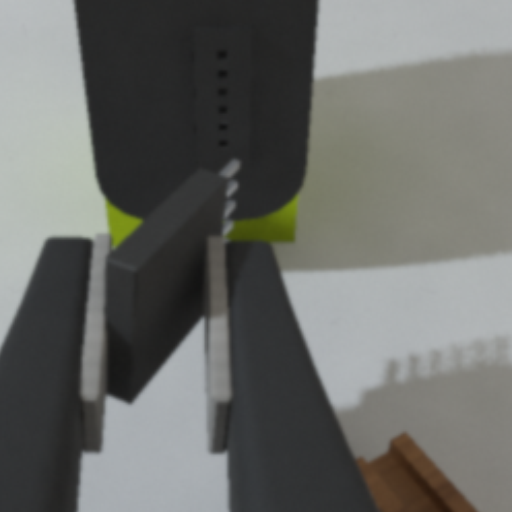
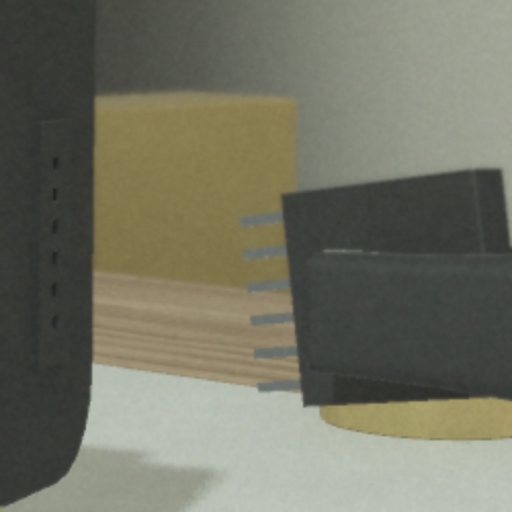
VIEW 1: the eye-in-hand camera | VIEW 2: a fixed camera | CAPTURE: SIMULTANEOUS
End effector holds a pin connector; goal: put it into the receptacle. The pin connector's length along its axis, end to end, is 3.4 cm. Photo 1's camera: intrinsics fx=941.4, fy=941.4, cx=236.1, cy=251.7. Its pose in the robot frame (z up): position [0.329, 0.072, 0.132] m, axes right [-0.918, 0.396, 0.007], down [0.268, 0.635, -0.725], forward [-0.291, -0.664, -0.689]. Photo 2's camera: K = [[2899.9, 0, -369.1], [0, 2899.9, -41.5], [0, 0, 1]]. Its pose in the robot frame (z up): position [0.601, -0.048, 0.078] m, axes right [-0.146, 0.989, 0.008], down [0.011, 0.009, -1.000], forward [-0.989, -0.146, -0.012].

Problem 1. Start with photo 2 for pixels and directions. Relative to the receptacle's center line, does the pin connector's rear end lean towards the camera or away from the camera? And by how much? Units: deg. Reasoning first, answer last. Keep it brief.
If it were straight, the pin connector would be seen about 73° from end-on
It's seen about 45° from end-on
Its rear end leans 73 - 45 = 28° towards the camera, so its leading end points away from the camera
=> Towards, 28°

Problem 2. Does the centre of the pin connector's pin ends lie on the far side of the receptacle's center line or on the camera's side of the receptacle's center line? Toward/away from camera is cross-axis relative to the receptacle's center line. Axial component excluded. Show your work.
Photo 2: leading end at (252, 304), receptacle at (55, 243)
Photo 1: leading end at (230, 213), receptacle at (223, 101)
Let g be the gap along the axis, d the offset away from photo 2's camera, and s the offset downward in photo 2
s ≈ 5.1 mm
In photo 2 it looks 21.0 mm out along the axis: 0.94 g + 0.35 d = 21.0
In photo 1 it looks 0.1 mm across the axis (right is positive): 0.99 d - 0.17 s = 0.1
Solving: g = 22.0 mm, d = 1.0 mm
=> Far side

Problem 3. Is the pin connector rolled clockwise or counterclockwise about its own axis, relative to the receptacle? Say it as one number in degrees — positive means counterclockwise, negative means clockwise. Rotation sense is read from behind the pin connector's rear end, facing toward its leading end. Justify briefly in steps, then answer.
Across its leading end, its midline runs from (243, 216) to (261, 392)
Matched to the receptacle, that would run from (239, 217) to (265, 391)
So it's rolled about 4° clockwise
=> -4

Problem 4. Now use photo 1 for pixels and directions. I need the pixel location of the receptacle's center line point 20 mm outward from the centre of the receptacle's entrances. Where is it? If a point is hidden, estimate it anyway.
(227, 178)

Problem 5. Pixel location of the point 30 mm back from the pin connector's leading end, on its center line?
(132, 320)

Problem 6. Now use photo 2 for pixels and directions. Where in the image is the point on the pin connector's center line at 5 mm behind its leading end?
(286, 300)

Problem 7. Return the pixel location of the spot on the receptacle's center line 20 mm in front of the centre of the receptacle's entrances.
(232, 254)

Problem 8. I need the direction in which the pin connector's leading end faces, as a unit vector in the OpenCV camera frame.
[-0.54, 0.16, 0.82]

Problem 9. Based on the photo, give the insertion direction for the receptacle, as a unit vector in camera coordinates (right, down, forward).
[-0.87, -0.01, 0.49]

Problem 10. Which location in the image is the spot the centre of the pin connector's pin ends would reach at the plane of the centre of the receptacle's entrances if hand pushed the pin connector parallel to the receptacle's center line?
(56, 290)

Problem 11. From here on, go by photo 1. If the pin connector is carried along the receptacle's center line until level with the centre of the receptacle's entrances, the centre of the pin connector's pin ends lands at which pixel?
(225, 127)

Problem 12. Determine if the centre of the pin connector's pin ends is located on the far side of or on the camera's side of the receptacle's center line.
Far side

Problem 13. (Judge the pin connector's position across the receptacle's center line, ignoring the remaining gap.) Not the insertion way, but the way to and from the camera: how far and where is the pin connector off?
5.2 mm too far from the camera
